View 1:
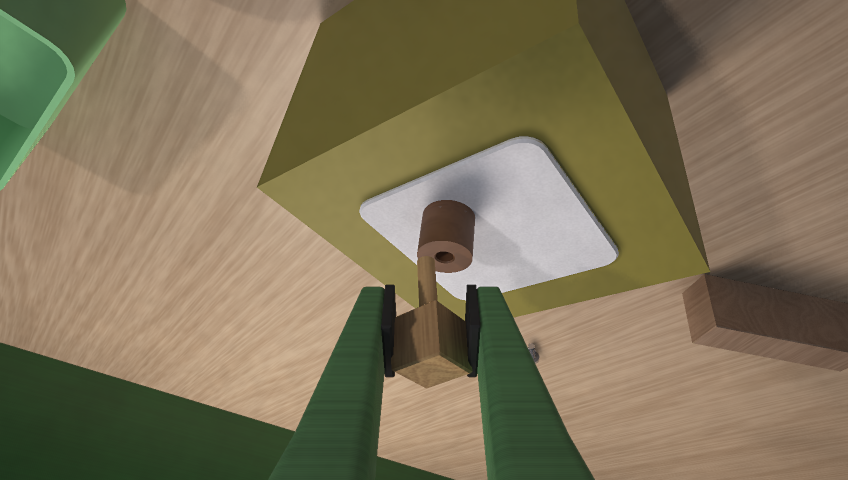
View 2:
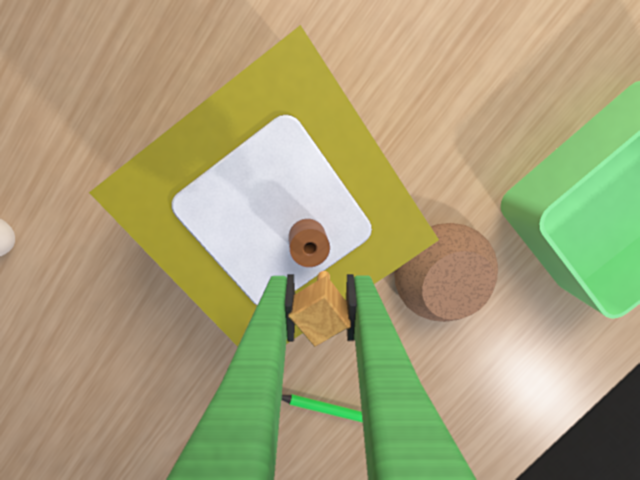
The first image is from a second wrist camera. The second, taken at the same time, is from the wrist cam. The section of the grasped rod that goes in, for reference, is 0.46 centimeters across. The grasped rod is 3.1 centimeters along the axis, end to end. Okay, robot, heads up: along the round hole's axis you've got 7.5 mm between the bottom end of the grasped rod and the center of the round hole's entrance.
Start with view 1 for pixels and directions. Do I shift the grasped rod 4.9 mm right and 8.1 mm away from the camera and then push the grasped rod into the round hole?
No. Swing the grasped rod's rear end 9° left and 3° away from the camera, pivoting on its tip. Then make that move, and slide it straight in.
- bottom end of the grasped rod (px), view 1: [425, 261]
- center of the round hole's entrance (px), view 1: [444, 257]
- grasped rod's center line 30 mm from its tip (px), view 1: [432, 369]
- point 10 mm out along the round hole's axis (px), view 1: [441, 288]
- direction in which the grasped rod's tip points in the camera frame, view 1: [-0.05, -0.78, 0.63]
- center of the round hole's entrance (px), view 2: [310, 248]
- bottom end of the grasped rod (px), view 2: [323, 276]
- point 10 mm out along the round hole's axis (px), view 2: [312, 258]
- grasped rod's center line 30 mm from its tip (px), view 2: [319, 320]
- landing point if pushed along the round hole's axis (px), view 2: [321, 268]
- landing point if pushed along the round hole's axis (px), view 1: [428, 238]
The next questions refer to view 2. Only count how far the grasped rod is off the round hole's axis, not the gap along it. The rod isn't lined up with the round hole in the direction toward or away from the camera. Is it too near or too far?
Too far
